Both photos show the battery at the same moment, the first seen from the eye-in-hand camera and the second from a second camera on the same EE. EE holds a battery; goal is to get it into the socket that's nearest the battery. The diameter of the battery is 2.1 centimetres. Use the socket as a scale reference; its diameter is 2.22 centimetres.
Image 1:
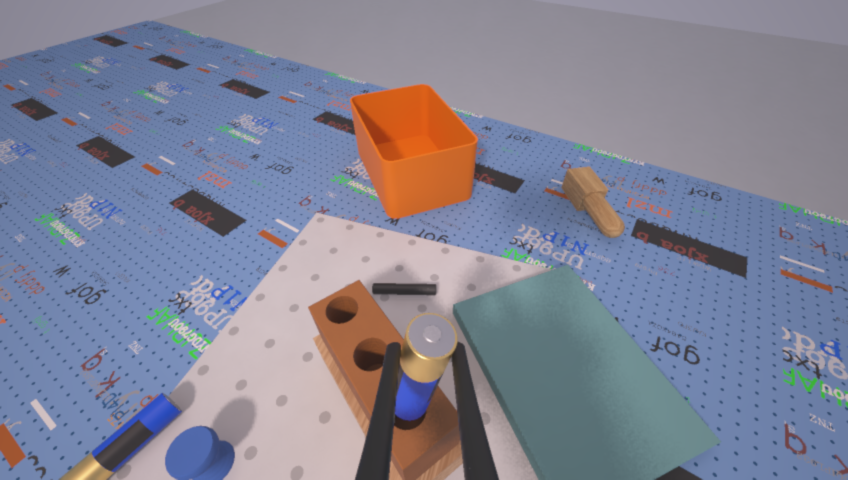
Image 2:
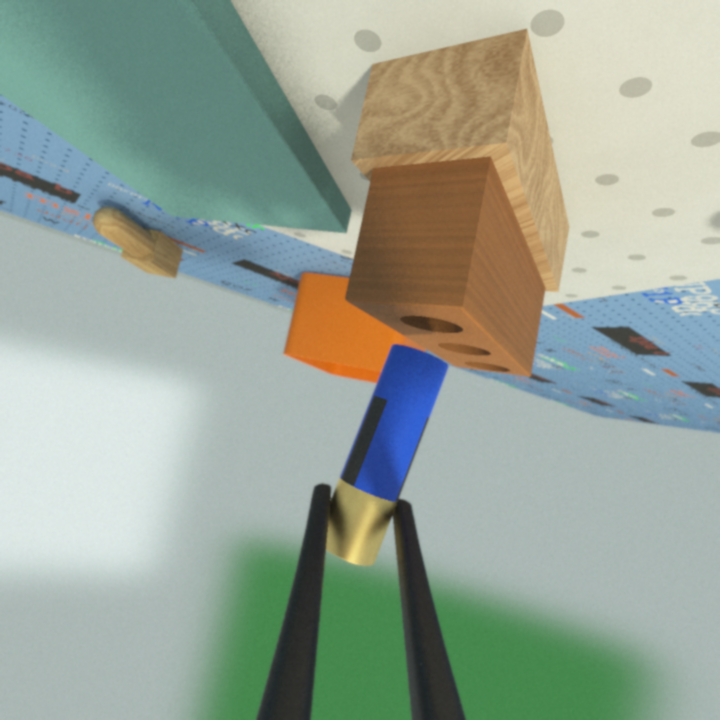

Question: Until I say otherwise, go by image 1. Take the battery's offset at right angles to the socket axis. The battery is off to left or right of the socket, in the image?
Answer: Right
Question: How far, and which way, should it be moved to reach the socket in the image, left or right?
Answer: 1.6 mm left
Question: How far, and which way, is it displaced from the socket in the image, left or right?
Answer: 1.6 mm right
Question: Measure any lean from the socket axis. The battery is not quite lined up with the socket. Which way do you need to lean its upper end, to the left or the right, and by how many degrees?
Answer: To the left, 10°
